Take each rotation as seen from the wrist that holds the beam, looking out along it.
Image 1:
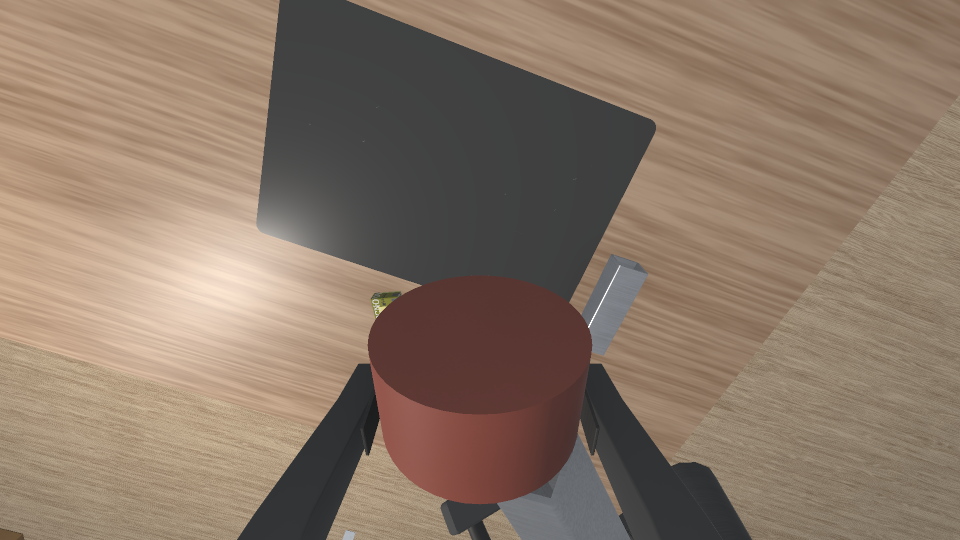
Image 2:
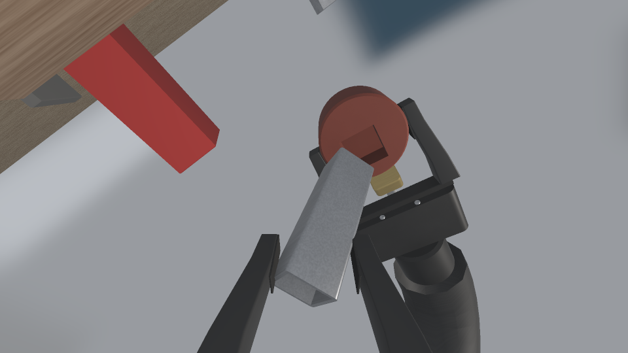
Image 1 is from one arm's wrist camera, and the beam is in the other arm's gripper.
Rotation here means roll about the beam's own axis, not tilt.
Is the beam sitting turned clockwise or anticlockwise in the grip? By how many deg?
27° clockwise
